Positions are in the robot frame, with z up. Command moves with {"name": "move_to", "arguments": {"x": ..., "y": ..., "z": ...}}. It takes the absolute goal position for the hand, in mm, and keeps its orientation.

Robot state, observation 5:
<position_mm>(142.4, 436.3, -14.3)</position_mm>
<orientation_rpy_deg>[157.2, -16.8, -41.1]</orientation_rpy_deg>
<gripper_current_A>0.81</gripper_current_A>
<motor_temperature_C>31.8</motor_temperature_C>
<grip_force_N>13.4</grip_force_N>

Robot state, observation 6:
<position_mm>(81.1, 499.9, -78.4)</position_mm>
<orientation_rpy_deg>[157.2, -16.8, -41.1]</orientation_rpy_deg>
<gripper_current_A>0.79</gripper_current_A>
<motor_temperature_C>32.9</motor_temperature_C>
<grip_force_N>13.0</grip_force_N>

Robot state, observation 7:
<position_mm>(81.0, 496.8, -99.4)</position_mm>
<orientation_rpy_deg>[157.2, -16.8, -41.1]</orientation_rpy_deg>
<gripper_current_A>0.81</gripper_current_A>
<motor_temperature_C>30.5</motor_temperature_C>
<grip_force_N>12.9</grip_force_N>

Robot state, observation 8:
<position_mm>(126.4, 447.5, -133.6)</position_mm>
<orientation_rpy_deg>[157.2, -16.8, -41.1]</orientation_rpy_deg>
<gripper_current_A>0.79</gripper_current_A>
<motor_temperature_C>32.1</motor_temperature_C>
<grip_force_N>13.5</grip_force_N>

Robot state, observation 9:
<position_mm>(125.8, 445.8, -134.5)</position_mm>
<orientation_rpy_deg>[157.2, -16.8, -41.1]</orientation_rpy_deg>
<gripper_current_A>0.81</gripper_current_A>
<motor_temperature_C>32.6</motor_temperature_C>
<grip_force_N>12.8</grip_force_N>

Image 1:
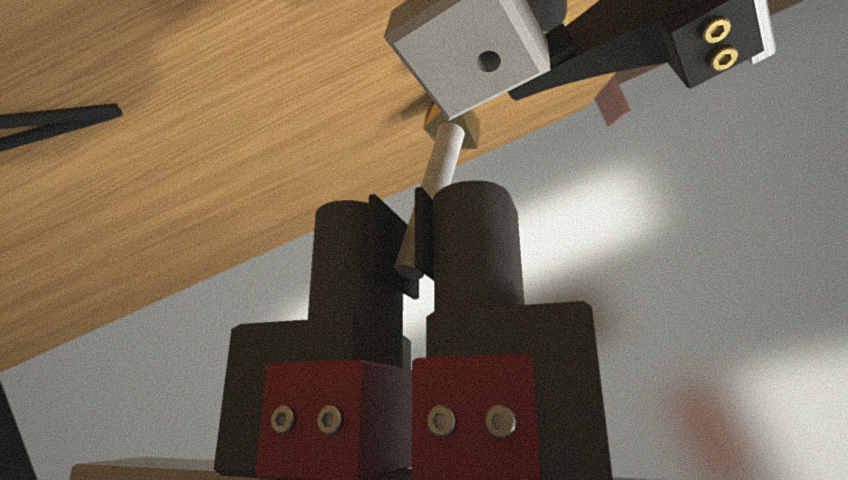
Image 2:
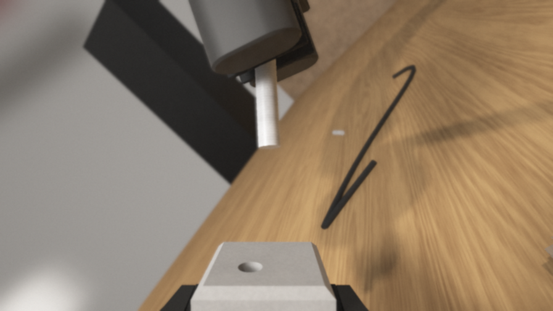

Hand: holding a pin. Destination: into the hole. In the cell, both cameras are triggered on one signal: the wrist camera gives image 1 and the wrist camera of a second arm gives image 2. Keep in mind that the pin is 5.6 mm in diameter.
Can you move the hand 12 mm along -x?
{"name": "move_to", "arguments": {"x": 113.8, "y": 445.8, "z": -134.5}}
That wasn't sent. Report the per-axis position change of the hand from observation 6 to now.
(44.7, -54.1, -56.1)
